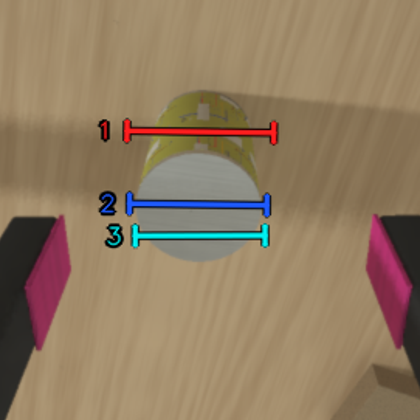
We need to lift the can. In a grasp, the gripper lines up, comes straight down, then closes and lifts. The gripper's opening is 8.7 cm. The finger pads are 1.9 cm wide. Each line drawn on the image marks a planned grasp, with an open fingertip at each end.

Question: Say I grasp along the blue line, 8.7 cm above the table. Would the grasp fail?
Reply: No.
